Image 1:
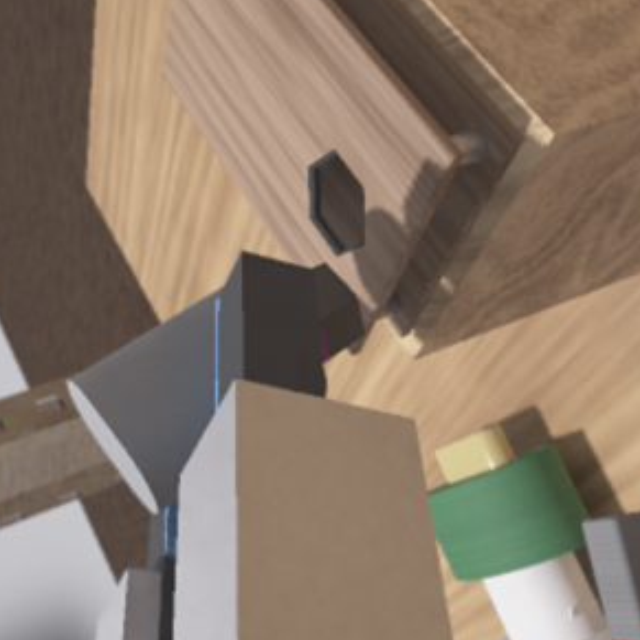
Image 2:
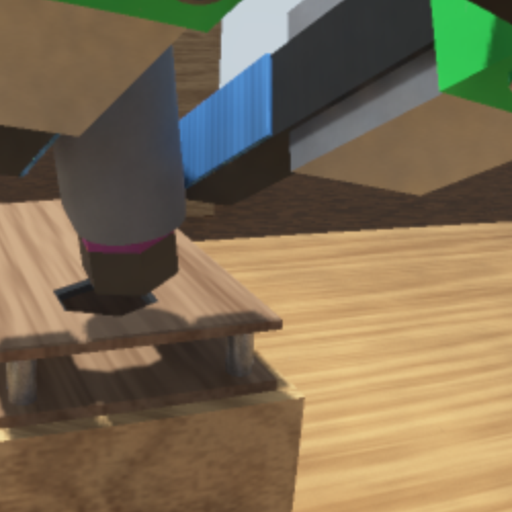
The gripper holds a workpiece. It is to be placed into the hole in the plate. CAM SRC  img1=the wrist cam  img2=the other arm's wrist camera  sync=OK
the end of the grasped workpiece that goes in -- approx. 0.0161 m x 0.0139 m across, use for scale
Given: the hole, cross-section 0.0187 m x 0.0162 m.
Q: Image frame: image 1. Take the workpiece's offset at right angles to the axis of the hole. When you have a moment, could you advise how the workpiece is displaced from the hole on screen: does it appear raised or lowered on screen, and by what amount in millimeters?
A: Lowered, 16.0 mm

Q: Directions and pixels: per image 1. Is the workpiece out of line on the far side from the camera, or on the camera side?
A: On the camera side, 9.7 mm.

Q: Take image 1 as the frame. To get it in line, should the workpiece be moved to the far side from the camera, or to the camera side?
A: To the far side from the camera, 9.7 mm.

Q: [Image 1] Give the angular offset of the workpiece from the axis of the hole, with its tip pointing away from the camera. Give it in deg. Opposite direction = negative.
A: -3

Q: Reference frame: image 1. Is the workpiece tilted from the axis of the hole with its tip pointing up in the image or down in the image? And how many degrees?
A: Up, 13°
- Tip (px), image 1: [336, 300]
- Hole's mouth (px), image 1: [335, 204]
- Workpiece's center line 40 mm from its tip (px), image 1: [139, 428]
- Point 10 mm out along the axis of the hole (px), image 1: [289, 217]
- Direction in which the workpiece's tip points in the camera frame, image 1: [0.80, -0.53, 0.28]
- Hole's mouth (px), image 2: [105, 295]
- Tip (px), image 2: [130, 272]
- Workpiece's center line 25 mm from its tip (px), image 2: [112, 129]
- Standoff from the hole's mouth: 11.3 mm
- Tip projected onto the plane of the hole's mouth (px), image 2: [129, 336]
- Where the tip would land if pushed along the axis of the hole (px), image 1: [389, 283]

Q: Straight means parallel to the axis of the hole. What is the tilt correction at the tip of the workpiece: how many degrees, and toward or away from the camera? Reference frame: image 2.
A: 12° toward the camera

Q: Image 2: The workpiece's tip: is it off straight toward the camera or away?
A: Away, by 12°.

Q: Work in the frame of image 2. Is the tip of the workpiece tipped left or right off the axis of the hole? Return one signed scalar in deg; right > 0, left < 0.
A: 7
